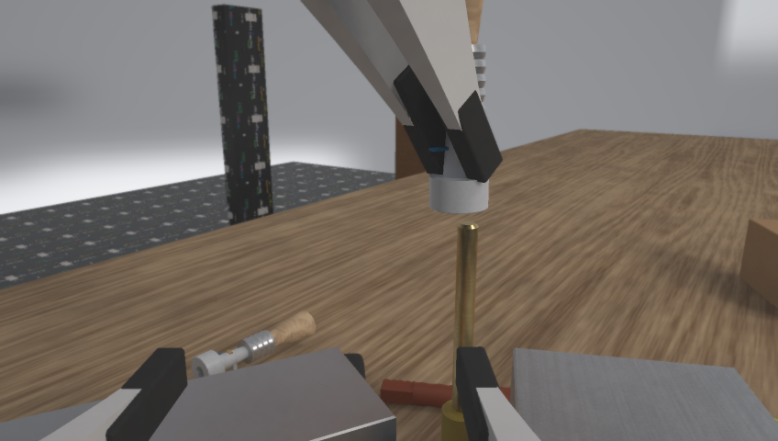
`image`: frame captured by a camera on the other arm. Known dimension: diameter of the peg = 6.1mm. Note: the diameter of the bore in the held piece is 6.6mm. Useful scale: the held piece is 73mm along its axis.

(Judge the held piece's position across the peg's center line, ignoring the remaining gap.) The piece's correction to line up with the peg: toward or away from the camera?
Away
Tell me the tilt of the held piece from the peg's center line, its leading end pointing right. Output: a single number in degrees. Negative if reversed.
1
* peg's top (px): [468, 223]
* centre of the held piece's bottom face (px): [458, 207]
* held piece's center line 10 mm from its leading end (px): [458, 172]
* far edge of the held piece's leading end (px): [458, 200]
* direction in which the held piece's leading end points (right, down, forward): [0.02, 0.97, 0.25]
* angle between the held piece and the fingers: 35°
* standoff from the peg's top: 5.5 mm
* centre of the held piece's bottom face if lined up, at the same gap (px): [468, 205]
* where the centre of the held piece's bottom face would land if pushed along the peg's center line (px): [457, 225]
